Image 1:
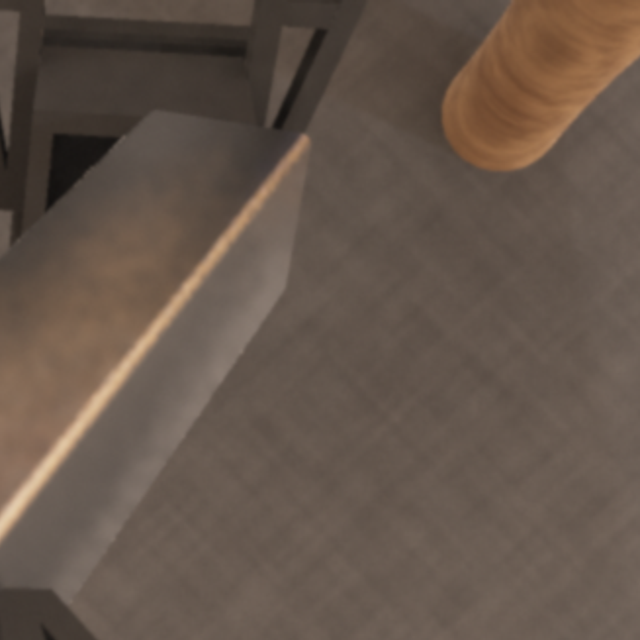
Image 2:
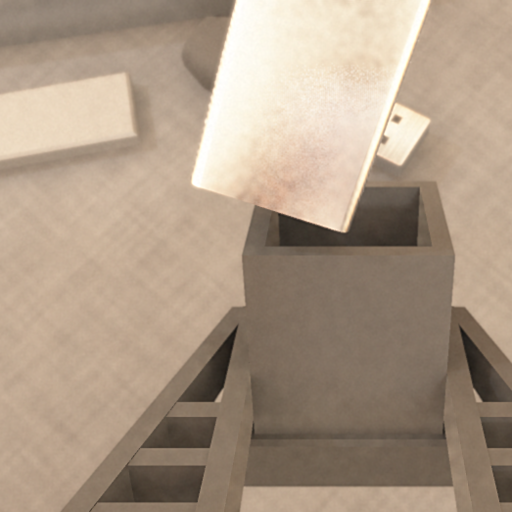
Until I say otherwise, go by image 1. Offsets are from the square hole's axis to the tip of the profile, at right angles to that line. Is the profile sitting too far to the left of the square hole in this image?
No

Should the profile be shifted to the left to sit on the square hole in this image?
Yes

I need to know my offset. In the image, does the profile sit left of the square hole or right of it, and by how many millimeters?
Right of it, 8 mm

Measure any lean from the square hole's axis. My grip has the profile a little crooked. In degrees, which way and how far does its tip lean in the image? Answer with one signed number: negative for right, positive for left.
-19°

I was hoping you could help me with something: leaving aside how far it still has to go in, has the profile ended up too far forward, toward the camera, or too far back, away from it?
forward

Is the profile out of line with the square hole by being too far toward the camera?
Yes
